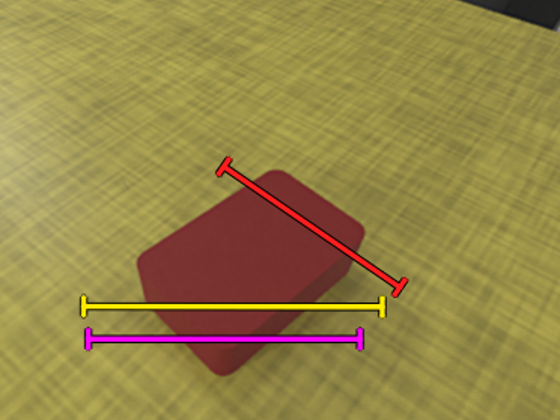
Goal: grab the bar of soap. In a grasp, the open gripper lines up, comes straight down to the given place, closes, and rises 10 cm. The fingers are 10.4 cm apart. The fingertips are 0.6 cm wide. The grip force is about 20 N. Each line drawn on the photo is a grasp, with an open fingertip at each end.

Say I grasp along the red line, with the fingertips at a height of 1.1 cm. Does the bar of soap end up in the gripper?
Yes.
